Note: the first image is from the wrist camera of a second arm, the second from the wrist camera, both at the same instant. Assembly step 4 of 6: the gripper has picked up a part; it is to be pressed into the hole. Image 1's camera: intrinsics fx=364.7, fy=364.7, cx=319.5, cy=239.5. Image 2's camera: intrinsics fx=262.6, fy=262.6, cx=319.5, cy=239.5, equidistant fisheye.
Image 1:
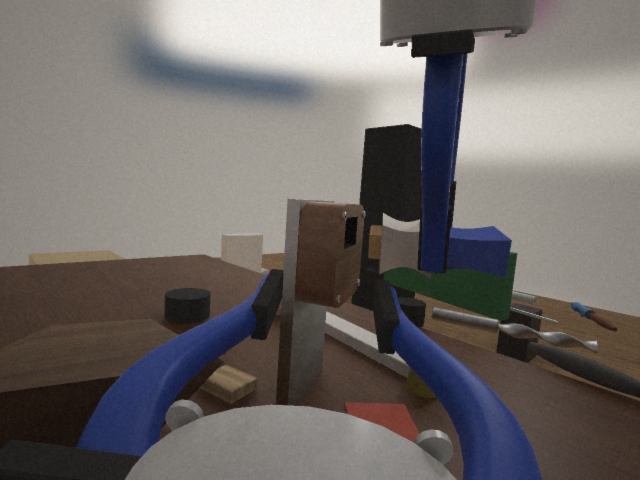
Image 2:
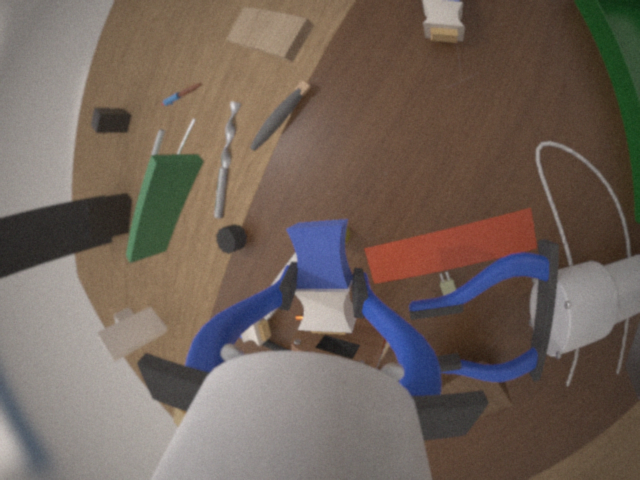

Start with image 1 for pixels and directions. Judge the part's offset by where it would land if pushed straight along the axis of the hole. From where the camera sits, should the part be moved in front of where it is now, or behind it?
in front
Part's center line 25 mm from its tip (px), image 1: [419, 244]
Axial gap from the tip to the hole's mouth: 8 mm
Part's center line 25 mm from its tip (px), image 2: [326, 291]
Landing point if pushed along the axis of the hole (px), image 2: [329, 339]
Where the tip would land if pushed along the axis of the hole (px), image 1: [354, 239]
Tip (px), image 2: [330, 328]

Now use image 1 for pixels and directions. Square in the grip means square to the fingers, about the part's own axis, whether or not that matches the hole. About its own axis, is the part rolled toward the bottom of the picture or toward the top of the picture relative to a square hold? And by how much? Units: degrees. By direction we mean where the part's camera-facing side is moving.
Up, 12 degrees

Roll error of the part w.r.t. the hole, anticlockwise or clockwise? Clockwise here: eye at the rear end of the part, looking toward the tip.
Anticlockwise

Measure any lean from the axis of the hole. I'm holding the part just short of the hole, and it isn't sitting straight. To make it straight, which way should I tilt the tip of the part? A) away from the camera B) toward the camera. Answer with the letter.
A
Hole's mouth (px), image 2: [338, 346]
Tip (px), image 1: [369, 240]
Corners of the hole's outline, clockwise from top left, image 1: [346, 217], [357, 216], [355, 244], [343, 249]
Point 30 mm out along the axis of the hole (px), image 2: [342, 303]
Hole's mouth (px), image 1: [351, 232]
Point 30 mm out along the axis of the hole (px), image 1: [412, 238]

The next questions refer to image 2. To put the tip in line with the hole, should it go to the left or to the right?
Right

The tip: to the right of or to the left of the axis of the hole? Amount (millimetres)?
Left, 6 mm
